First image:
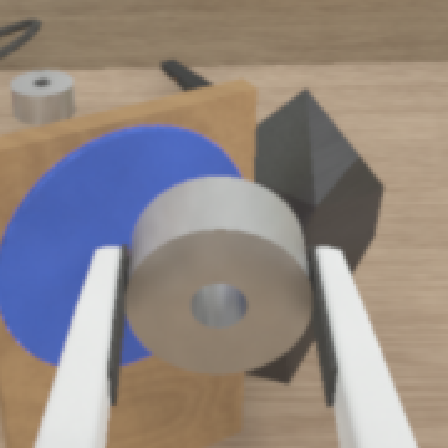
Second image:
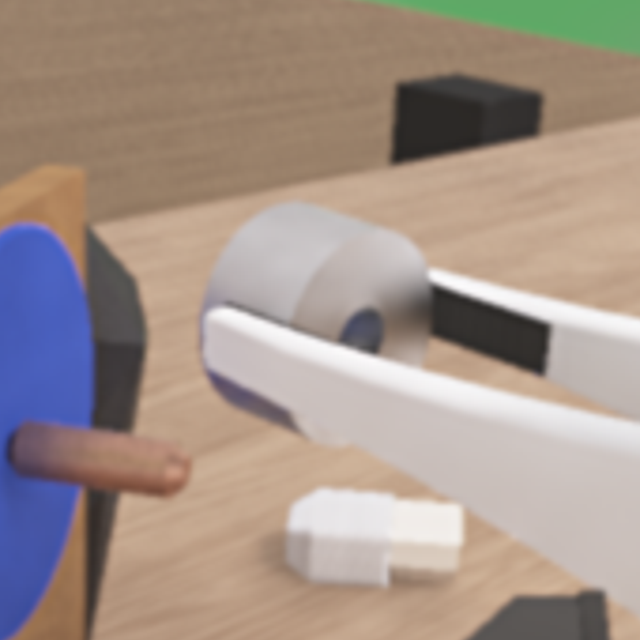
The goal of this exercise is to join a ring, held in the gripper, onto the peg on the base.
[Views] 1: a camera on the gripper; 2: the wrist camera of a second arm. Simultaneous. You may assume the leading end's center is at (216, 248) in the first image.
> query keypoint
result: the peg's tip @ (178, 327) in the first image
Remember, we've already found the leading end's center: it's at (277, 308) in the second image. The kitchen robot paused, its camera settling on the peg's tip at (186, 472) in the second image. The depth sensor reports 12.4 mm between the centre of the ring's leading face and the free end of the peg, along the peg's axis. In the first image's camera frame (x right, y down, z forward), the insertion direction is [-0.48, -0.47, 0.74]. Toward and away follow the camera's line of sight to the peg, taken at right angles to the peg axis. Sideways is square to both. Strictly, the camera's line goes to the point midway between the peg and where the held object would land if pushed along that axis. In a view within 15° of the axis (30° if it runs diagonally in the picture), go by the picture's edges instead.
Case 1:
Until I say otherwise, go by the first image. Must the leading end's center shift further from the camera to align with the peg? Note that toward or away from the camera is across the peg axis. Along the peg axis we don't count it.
Yes
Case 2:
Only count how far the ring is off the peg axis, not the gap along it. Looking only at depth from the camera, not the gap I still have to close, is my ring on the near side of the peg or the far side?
It's on the near side.
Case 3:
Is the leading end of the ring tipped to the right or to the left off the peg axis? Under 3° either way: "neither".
Right
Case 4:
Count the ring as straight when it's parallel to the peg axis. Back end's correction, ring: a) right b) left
a
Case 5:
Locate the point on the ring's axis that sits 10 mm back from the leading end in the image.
(217, 282)
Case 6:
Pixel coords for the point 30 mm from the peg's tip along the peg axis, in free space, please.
(256, 419)
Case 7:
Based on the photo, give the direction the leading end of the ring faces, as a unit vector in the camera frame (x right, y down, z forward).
[0.02, -0.56, 0.83]
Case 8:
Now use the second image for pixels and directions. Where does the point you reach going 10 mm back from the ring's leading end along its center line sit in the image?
(328, 327)
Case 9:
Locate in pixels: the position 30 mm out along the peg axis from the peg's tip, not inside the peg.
(381, 500)
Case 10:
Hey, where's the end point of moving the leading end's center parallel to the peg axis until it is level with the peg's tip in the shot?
(194, 297)
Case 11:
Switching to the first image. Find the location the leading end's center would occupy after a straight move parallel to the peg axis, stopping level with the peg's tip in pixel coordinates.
(183, 217)
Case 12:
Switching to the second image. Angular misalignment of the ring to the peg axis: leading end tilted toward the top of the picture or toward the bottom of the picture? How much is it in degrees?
11° up
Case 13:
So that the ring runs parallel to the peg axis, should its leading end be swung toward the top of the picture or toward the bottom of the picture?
Down
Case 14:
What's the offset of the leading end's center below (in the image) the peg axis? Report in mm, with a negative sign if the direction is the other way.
-26
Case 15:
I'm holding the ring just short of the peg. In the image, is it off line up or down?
up
